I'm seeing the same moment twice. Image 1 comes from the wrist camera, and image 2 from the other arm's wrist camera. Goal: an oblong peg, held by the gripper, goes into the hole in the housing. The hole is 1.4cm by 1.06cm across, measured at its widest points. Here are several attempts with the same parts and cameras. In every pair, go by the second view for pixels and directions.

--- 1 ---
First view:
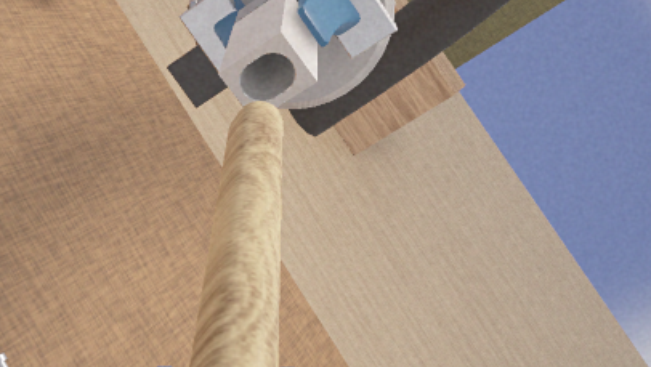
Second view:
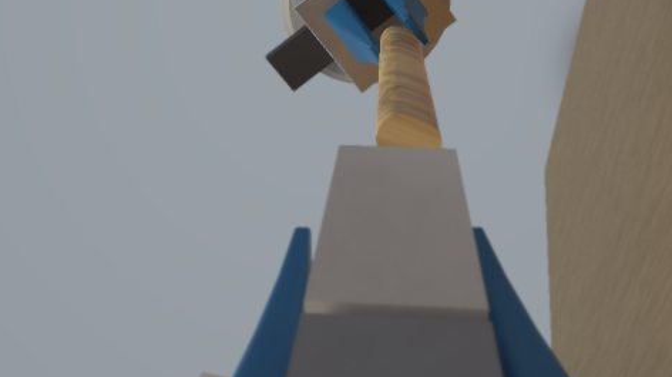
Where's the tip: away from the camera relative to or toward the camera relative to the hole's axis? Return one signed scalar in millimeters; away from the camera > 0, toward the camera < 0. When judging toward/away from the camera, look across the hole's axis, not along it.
+1.3
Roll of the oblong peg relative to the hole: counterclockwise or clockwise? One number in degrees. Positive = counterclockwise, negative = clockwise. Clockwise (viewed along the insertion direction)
+21.6
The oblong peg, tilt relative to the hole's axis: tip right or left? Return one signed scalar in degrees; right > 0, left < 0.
+1.1
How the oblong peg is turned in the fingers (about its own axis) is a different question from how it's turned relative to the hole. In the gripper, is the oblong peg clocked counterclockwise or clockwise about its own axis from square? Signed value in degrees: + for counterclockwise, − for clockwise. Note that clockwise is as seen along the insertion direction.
-30.2
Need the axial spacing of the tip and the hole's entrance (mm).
23.9

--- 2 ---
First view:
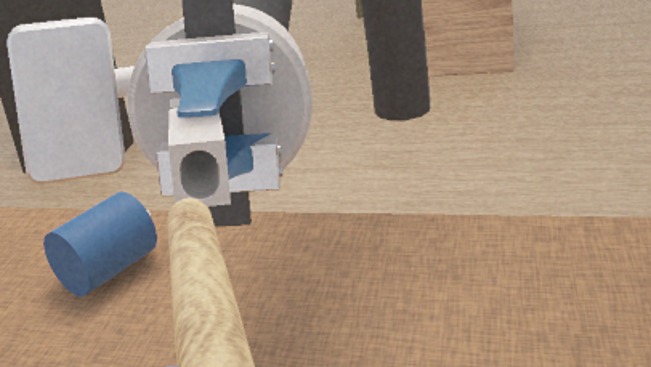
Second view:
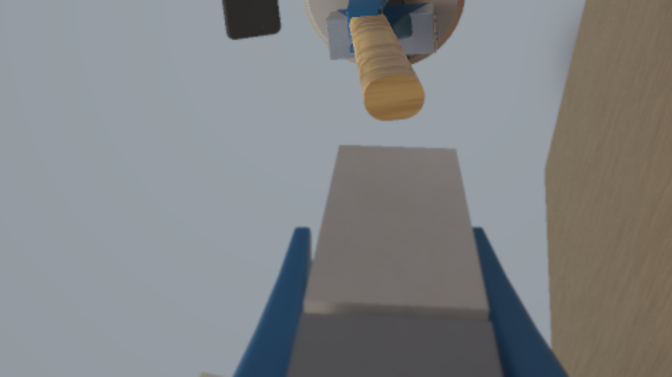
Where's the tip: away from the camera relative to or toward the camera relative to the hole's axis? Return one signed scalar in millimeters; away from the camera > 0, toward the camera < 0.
-3.3
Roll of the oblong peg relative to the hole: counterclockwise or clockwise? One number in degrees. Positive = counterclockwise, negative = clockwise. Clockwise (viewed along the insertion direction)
-6.2
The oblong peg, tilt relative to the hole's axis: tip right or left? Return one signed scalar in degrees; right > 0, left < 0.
+6.1
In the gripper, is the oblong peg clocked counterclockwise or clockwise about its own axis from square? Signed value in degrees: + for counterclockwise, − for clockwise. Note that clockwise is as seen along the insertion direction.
+0.2
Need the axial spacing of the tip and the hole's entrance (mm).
36.8

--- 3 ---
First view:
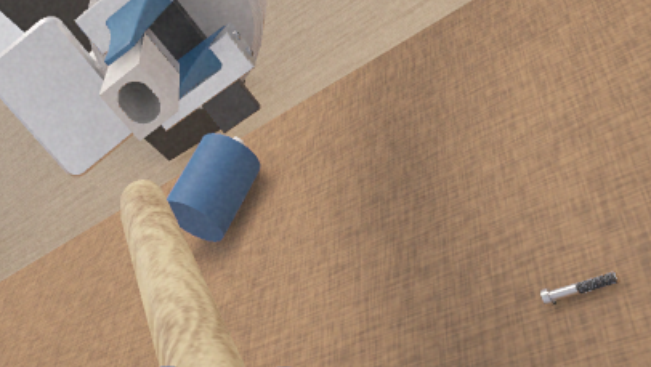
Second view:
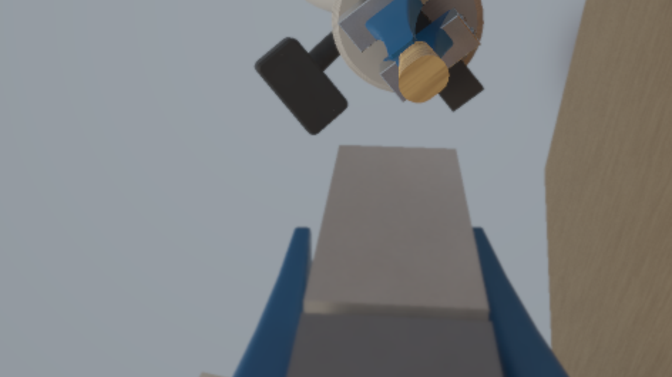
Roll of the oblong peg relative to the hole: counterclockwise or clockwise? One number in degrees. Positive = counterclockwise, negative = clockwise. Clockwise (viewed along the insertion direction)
-39.2
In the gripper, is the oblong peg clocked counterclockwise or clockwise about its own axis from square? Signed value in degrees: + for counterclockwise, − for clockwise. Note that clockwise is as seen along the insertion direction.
+0.7
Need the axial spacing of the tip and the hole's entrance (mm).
60.9
